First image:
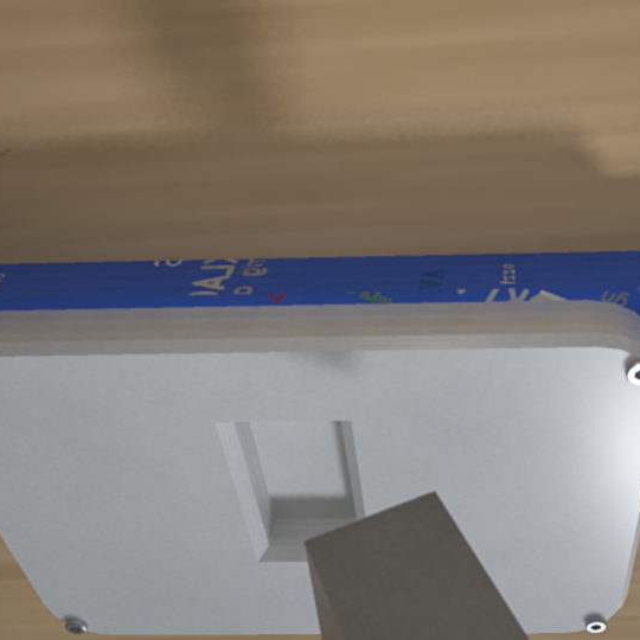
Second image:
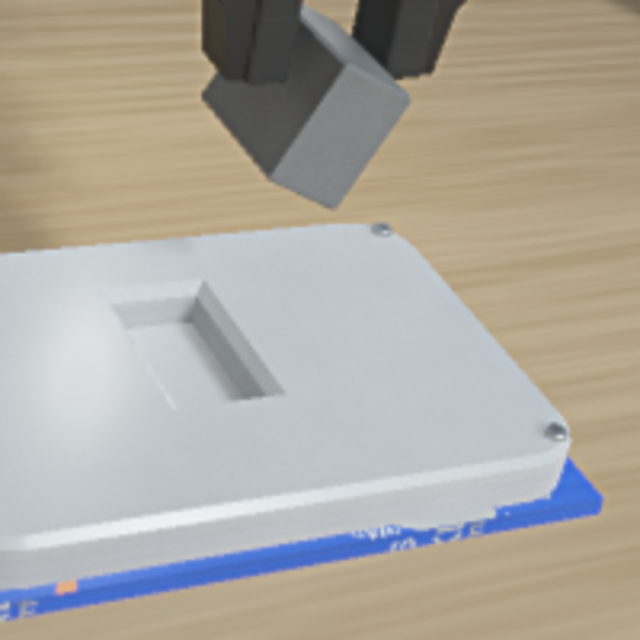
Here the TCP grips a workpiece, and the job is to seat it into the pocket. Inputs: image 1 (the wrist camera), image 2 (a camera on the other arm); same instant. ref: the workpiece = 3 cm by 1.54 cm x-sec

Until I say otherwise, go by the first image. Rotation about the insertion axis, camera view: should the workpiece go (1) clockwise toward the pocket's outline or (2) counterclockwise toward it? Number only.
2
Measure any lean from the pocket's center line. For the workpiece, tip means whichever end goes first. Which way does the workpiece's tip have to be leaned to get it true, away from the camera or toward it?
Toward
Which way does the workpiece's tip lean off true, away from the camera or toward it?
Away
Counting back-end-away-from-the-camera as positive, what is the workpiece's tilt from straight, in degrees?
-7 degrees
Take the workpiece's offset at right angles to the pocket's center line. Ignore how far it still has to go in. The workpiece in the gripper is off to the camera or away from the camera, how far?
To the camera, 17.9 mm.
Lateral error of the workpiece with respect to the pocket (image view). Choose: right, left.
Right
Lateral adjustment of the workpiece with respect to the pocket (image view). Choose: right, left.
Left
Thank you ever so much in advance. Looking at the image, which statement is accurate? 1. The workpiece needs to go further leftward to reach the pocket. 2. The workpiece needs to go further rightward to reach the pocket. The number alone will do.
1
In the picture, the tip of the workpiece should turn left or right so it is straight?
right
